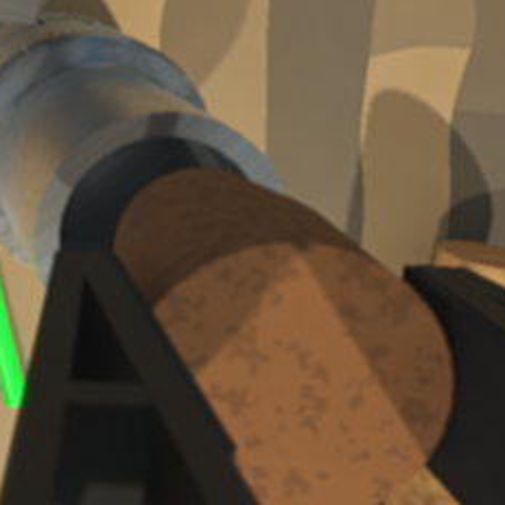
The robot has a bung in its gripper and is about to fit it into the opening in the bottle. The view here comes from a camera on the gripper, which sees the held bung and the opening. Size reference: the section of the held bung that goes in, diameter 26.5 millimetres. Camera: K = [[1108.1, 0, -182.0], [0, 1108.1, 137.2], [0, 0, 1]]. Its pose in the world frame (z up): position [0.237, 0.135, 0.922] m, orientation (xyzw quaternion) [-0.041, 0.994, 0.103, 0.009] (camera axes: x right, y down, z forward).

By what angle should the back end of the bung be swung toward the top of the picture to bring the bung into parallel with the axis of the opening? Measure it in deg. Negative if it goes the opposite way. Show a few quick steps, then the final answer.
Tip at x=198, y=246
30 mm back along its center line: x=257, y=344
If it were straight, that would be at x=292, y=337
The difference has a component of 8.2 px toward the bottom of the picture
At about 9.55 px/mm, that's 8.2 / 9.55 = 0.9 mm
Its back end leans asin(0.9 / 30) = 2° that way, so its tip points toward the top of the picture
So: 2
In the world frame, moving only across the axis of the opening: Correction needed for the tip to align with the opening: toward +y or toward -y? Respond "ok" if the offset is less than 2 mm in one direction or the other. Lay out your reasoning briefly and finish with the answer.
Move to the right ≈ -2.2 mm, along [-1.00, -0.08, 0.00]
Move toward the bottom of the picture ≈ 1.3 mm, along [-0.08, 1.00, 0.00]
y: -2.2 × -0.08 + 1.3 × 1.0 = 1.5 mm
So: ok
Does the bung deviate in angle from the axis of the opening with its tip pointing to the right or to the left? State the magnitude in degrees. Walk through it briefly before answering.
Tip at x=198, y=246
30 mm back along its center line: x=257, y=344
If it were straight, that would be at x=292, y=337
The difference has a component of 33.3 px to the left
At about 10.21 px/mm, that's 33.3 / 10.21 = 3.3 mm
Its back end leans asin(3.3 / 30) = 6° that way, so its tip points to the right
So: Right, 6°
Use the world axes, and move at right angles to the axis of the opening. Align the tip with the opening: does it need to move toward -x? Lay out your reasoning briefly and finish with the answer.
Move to the right ≈ -2.2 mm, along [-1.00, -0.08, 0.00]
Move toward the bottom of the picture ≈ 1.3 mm, along [-0.08, 1.00, 0.00]
x: -2.2 × -1.0 + 1.3 × -0.08 = 2.1 mm
So: No
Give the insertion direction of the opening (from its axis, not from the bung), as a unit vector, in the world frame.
[0.00, 0.00, -1.00]
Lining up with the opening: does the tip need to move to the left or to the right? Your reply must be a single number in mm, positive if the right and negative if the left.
-2.2
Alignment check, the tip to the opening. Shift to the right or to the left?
Left
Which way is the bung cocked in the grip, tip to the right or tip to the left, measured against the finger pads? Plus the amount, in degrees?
Right, 6°
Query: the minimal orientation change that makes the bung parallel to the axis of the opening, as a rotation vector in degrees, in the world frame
[2, -6, 0]
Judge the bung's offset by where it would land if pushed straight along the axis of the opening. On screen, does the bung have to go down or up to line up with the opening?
Down
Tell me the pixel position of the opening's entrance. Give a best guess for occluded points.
x=161, y=236
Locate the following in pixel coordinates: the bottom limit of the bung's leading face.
x=192, y=321
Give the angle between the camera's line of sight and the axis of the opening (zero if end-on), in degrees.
23°
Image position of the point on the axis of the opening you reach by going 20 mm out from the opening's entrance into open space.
x=209, y=286
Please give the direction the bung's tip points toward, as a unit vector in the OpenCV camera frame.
[0.13, -0.23, 0.96]
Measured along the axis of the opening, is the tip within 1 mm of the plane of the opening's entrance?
No
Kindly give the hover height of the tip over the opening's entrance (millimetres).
8.4 mm
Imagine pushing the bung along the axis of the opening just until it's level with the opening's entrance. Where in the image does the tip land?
x=178, y=227
